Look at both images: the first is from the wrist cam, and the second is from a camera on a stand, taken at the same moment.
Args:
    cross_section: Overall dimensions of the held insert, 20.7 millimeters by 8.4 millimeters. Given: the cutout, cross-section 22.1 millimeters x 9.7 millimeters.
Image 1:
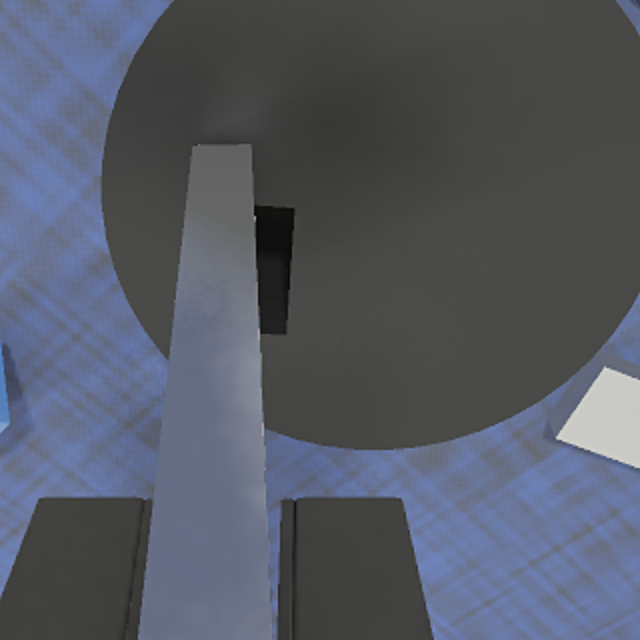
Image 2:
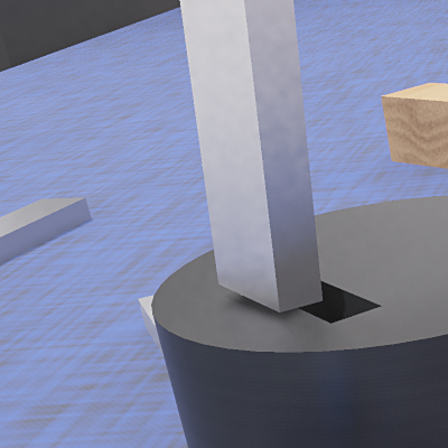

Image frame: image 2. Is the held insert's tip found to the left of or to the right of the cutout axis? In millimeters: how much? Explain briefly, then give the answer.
Tip at (269, 292), cutout at (325, 300)
Gap along the axis ≈ 1.0 mm
Pushed straight in, it lands at (270, 297)
Its miss has a component of 52.6 px to the left
Scale that way ≈ 5.89 px/mm
Offset = 52.6 / 5.89 = 8.9 mm
Answer: 8.9 mm left
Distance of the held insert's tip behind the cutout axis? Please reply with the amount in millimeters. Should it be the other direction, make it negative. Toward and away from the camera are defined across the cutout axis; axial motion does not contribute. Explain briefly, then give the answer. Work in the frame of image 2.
Image 2: tip at (269, 292), cutout at (325, 300)
Image 1: tip at (226, 212), cutout at (259, 272)
Let g be the gap along the axis, d the offset away from image 2's camera, and s the offset to the right in image 2
s ≈ -8.9 mm
In image 2 it looks 3.1 mm out along the axis: 0.95 g + 0.31 d + 0.01 s = 3.1
In image 1 it looks -8.2 mm out along the axis: 0.42 g - 0.86 d + 0.3 s = -8.2
Solving: g = 1.1 mm, d = 7.0 mm
Answer: +7.0
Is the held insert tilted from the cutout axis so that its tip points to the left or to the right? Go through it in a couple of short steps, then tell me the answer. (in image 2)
Tip at (269, 292)
30 mm back along its center line: (248, 116)
If it were straight, that would be at (231, 118)
The difference has a component of 17.3 px to the right
At about 6.25 px/mm, that's 17.3 / 6.25 = 2.8 mm
Its back end leans asin(2.8 / 30) = 5° that way, so its tip points to the left
Answer: left
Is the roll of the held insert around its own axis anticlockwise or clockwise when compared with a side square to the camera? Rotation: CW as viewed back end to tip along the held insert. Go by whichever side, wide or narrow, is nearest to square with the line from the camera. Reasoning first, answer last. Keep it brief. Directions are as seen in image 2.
Across its tip, its midline runs from (248, 297) to (290, 286)
Square to the camera, that would run from (244, 294) to (293, 290)
So it's rolled about 29° anticlockwise
Answer: anticlockwise
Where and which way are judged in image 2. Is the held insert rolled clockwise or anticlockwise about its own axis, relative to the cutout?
anticlockwise
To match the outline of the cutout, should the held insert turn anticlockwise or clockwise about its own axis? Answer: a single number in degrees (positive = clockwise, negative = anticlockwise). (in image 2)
+5
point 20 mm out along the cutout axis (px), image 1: (252, 333)
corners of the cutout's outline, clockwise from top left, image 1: (230, 203), (295, 208), (286, 335), (227, 331)
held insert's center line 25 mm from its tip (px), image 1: (224, 293)
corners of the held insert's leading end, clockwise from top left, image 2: (218, 284), (260, 273), (322, 300), (279, 312)
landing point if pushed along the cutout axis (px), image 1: (227, 209)
